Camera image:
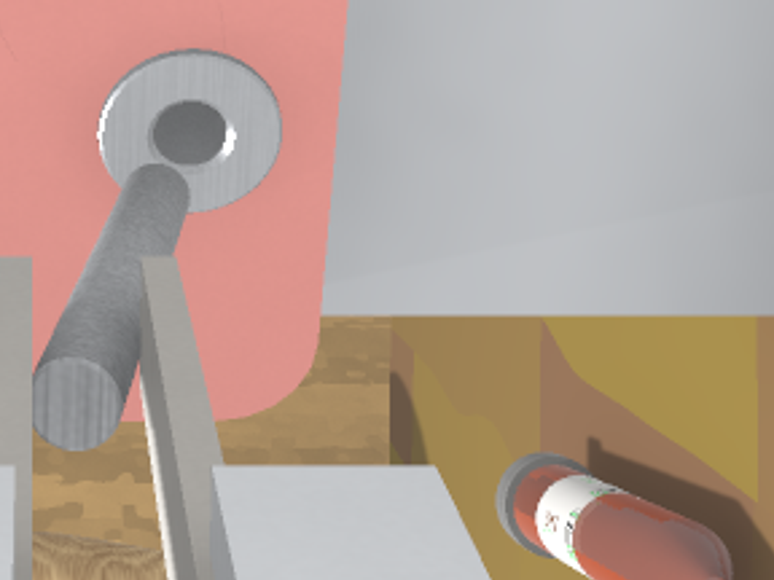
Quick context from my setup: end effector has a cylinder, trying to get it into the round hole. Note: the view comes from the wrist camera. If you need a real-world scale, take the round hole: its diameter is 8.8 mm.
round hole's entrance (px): (190, 137)
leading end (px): (156, 195)
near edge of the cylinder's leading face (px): (153, 162)
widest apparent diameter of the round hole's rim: 75 px
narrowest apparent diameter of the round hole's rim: 64 px
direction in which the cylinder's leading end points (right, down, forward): [0.16, -0.15, 0.97]
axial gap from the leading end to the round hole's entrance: 6.5 mm
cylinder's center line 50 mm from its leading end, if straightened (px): (190, 490)
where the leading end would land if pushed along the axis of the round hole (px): (153, 166)
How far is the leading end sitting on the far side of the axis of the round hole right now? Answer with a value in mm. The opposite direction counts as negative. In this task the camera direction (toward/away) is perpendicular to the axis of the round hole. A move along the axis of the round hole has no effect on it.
3.3
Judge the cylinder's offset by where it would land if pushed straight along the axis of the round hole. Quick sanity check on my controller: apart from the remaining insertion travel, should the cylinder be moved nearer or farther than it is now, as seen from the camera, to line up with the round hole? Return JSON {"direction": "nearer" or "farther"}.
{"direction": "nearer"}
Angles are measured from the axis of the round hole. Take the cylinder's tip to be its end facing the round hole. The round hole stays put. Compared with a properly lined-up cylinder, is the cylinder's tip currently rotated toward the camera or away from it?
The tip is rotated 19° away from the camera.
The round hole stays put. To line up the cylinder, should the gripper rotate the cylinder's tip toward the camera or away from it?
Rotate the tip 19° toward the camera.
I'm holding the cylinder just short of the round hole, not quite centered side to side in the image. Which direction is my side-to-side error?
Leftward.
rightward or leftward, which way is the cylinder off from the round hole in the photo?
leftward
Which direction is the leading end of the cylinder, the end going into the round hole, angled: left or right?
right
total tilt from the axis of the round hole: 20°
